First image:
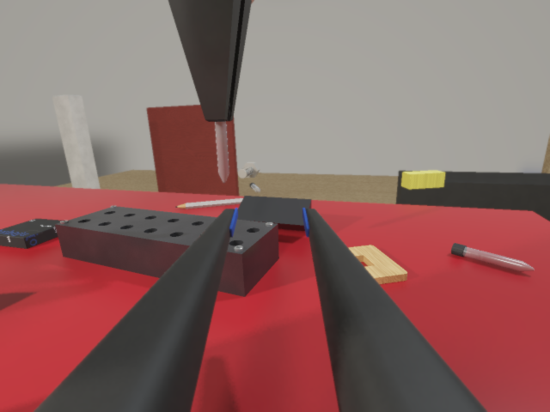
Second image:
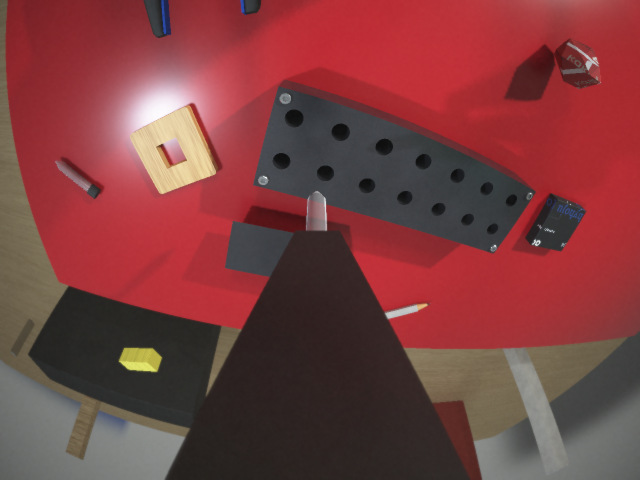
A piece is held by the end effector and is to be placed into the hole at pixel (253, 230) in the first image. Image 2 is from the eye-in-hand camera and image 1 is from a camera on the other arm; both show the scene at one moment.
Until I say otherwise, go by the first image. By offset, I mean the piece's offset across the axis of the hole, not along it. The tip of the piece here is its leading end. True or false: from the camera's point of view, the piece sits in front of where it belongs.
False
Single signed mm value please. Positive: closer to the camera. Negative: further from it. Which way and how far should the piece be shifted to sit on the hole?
4
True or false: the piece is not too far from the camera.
False
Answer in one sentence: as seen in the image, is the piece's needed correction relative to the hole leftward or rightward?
Its needed correction is rightward.
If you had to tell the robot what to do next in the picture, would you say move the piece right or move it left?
I'd say move it right.
